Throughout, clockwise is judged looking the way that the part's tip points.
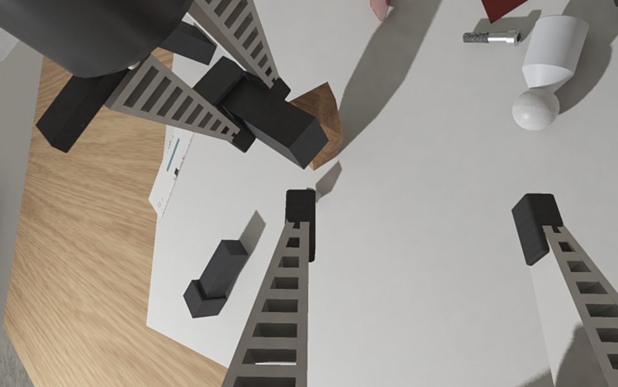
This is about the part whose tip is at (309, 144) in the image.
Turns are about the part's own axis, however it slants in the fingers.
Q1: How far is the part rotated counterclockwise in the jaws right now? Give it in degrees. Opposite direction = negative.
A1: 7
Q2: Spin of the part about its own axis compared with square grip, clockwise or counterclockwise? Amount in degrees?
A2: 7° counterclockwise
